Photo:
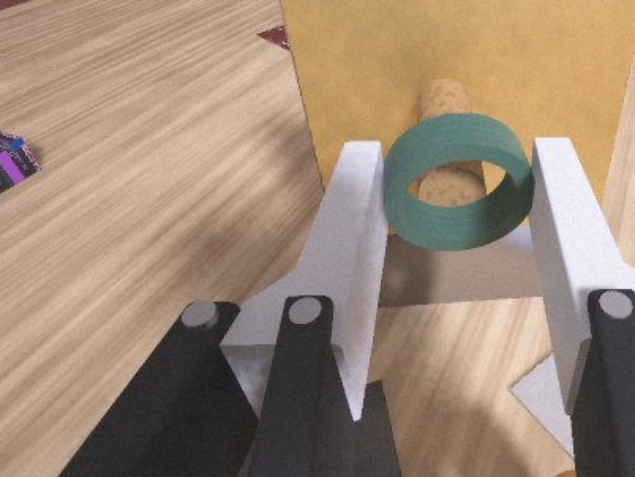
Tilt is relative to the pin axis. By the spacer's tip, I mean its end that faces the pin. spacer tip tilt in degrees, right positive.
-3

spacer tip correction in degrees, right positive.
3

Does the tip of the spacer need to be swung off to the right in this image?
Yes.

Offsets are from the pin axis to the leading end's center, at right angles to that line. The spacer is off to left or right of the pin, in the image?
Right

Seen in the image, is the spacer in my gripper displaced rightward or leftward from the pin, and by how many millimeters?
Rightward, 1 mm

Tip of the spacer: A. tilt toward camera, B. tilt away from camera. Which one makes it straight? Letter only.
B

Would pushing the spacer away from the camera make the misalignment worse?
No
